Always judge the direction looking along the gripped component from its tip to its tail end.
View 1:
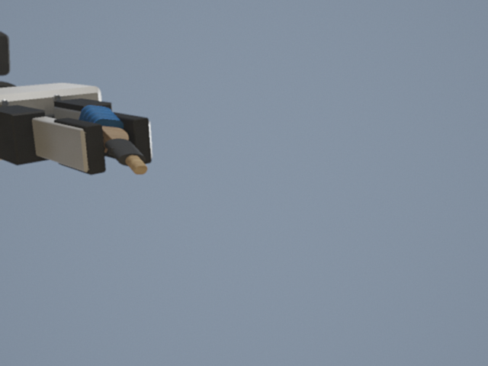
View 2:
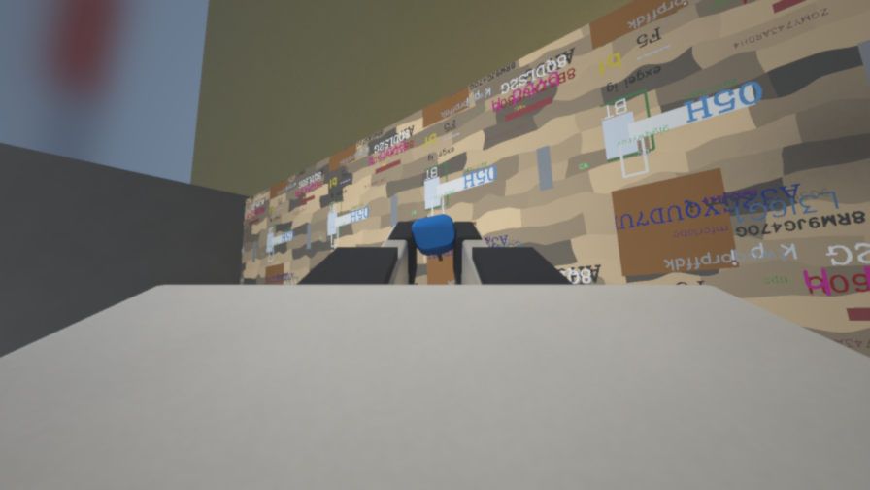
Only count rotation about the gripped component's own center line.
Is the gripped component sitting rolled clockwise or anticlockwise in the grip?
clockwise

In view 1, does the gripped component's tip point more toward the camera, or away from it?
toward
